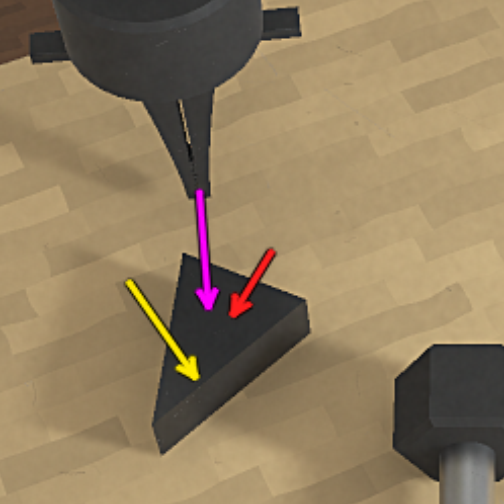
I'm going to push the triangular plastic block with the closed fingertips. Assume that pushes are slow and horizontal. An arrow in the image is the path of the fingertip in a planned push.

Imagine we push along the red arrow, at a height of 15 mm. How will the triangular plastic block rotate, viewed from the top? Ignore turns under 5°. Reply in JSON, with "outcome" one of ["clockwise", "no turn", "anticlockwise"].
{"outcome": "no turn"}
